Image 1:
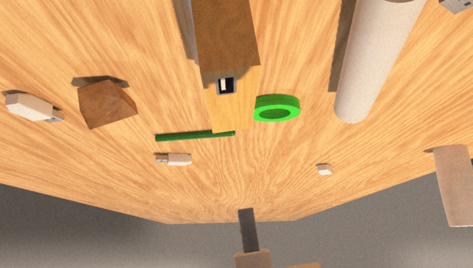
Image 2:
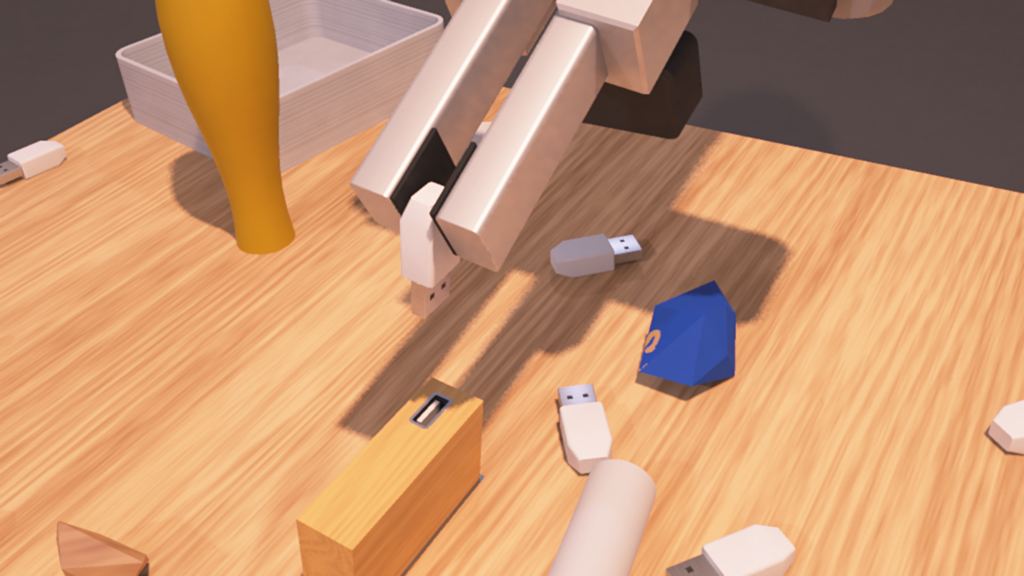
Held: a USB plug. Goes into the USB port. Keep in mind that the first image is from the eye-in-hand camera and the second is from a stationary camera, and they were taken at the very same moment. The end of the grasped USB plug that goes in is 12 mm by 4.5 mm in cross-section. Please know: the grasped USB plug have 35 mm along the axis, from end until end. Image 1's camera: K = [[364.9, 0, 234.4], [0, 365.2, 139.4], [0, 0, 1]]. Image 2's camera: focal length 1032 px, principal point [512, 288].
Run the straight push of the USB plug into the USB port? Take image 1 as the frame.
Yes. It's lined up and straight, so slide it straight in.
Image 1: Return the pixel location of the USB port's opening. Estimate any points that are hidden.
[226, 86]
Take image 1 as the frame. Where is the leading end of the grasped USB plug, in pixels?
[244, 209]
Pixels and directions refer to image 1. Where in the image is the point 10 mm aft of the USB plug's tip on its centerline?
[249, 244]
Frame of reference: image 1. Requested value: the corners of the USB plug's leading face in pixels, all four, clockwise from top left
[237, 209], [253, 207], [251, 210], [237, 212]
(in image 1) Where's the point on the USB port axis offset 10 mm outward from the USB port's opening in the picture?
[230, 114]
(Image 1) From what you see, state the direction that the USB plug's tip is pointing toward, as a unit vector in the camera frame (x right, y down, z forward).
[-0.14, -0.95, 0.26]
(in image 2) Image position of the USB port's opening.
[430, 410]
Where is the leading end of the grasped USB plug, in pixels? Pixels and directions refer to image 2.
[430, 304]
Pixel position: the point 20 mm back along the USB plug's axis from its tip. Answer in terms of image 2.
[430, 244]
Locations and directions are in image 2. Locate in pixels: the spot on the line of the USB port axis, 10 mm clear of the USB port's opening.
[430, 385]
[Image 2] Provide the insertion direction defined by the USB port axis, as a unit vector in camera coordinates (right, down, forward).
[-0.05, 0.77, 0.63]
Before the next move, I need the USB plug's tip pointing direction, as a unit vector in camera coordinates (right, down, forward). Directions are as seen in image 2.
[-0.05, 0.77, 0.63]
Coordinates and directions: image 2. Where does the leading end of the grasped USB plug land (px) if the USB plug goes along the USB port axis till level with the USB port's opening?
[430, 410]
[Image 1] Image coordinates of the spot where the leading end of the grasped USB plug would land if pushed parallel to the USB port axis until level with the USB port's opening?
[226, 86]
